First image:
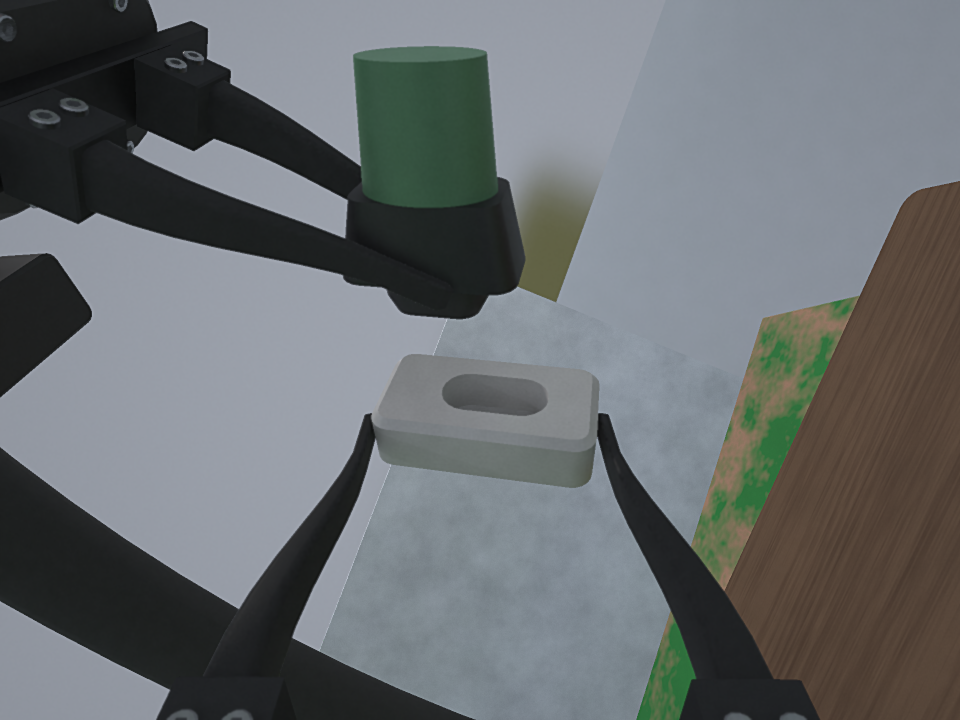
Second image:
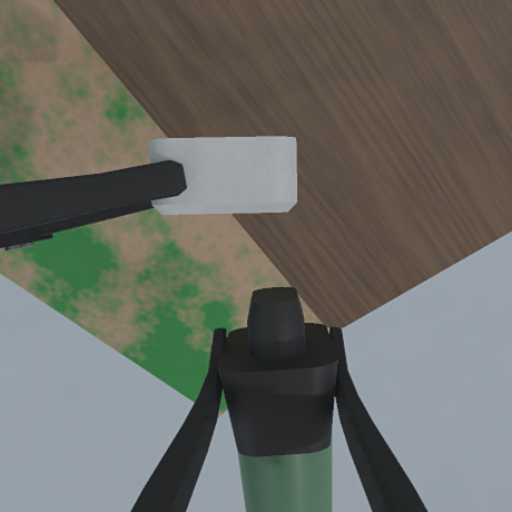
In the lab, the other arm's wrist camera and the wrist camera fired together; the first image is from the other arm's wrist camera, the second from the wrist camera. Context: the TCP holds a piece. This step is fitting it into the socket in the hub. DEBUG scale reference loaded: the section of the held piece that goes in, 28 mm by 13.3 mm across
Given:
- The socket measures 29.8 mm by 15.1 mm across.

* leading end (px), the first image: (439, 306)
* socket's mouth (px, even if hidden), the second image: (232, 209)
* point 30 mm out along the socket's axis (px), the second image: (235, 320)
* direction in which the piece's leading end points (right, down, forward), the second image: [-0.07, -0.99, -0.12]
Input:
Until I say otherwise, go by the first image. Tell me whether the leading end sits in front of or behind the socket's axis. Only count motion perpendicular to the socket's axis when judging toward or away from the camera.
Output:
behind
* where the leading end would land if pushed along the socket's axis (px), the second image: (272, 210)
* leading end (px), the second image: (274, 294)
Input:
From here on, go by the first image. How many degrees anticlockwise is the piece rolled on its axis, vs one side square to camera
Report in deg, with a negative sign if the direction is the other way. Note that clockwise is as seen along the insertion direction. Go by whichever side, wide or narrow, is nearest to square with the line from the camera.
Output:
-17
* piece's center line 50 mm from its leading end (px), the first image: (424, 112)
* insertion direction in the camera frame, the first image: [0.04, 0.78, 0.62]
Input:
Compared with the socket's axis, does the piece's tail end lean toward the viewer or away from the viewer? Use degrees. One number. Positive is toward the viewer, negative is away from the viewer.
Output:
-3
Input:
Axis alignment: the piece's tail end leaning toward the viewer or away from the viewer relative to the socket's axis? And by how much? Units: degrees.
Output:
away, 3°
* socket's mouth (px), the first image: (494, 393)
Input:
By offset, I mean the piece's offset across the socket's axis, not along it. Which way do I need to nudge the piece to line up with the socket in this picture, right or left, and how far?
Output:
Right, 14 mm
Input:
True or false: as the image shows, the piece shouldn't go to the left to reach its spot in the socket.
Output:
True
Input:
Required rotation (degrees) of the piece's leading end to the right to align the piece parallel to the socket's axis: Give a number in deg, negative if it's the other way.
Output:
1
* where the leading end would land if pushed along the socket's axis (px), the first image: (444, 364)
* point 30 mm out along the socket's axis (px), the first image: (492, 302)
